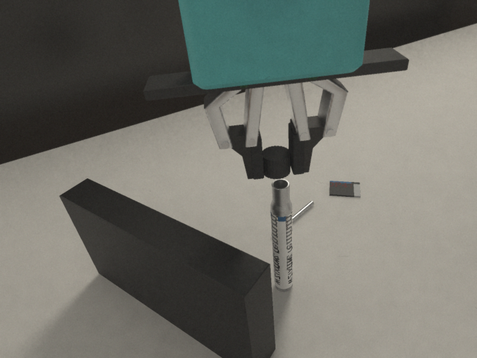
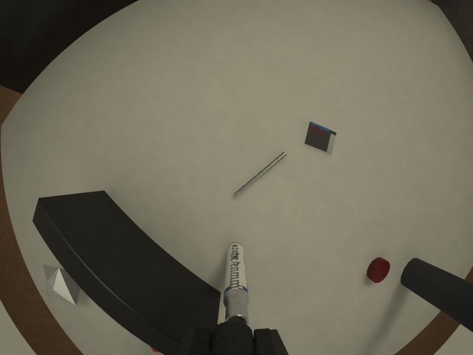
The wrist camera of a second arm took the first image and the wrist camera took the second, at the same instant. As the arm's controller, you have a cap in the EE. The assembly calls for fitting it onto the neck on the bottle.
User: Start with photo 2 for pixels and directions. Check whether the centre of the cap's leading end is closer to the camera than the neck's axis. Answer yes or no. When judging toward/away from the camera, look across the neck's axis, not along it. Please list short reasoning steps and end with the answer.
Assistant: Photo 2: leading end at (232, 334), neck at (236, 323)
Photo 1: leading end at (276, 171), neck at (280, 183)
Let g be the gap along the axis, d the offset away from photo 2's camera, and s the offset to the right in photo 2
s ≈ -2.3 mm
In photo 2 it looks 5.5 mm out along the axis: 0.7 g + 0.71 d + 0.01 s = 5.5
In photo 1 it looks 8.3 mm out along the axis: 0.79 g - 0.6 d + 0.1 s = 8.3
Solving: g = 9.6 mm, d = -1.6 mm
Answer: Yes
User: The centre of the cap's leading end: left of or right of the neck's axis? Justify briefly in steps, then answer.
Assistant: Leading end at (232, 334), neck at (236, 323)
Gap along the axis ≈ 9.5 mm
Pushed straight on, it lands at (232, 321)
Its miss has a component of 4.7 px left
Scale that way ≈ 2.04 px/mm
Offset = 4.7 / 2.04 = 2.3 mm
Answer: Left
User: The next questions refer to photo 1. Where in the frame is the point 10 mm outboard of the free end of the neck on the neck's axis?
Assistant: (280, 171)
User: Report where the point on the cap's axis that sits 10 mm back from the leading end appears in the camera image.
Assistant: (276, 158)
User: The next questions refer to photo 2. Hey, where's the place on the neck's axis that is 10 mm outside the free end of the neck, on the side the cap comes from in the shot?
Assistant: (237, 337)
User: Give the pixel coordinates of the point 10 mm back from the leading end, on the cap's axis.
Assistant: (232, 349)
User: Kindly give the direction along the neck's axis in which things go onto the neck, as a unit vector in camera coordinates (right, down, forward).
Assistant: [-0.01, -0.01, 1.00]
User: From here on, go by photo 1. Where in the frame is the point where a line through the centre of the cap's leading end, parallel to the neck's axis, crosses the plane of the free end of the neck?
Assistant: (276, 182)
